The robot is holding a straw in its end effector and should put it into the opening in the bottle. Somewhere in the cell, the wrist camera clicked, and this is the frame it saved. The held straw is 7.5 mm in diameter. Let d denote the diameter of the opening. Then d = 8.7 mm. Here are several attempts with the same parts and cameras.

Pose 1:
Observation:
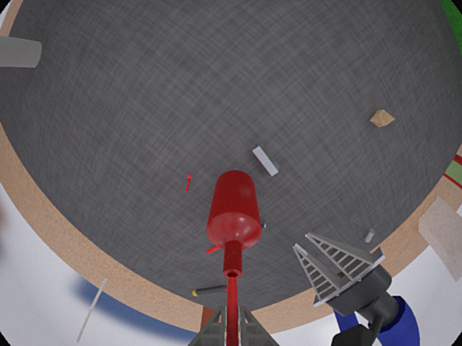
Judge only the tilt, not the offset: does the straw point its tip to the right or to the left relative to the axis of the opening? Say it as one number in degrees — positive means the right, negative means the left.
-2

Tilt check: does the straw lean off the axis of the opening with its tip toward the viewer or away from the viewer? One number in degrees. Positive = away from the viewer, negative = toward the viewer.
7

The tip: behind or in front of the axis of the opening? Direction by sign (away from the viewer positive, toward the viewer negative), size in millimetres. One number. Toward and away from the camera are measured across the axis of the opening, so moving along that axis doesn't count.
1

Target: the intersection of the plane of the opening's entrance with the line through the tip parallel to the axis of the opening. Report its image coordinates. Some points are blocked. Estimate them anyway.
[232, 275]

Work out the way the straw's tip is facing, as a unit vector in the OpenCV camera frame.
[0.00, -0.33, 0.94]

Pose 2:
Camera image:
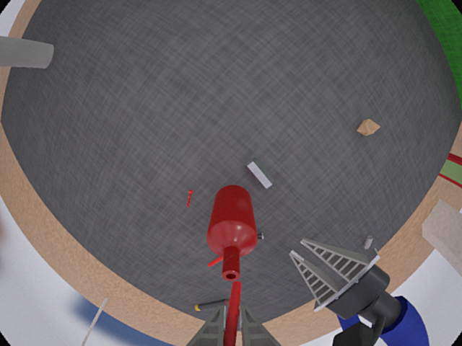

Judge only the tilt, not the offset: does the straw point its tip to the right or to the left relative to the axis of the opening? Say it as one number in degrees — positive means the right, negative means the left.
5

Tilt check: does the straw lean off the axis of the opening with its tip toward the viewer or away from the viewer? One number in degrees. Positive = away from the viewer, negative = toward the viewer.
12

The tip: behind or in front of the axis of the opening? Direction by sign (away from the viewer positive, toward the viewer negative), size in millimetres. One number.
-3

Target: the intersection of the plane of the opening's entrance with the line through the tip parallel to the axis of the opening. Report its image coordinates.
[236, 274]

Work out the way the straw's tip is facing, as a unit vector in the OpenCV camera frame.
[0.10, -0.13, 0.99]
